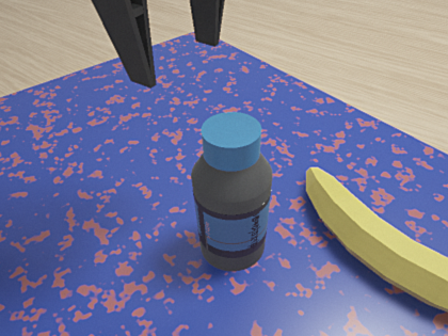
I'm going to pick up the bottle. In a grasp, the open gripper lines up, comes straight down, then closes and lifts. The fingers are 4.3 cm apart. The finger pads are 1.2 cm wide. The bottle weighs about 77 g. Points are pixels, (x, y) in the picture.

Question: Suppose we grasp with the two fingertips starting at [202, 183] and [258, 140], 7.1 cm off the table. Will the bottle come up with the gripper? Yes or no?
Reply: Yes
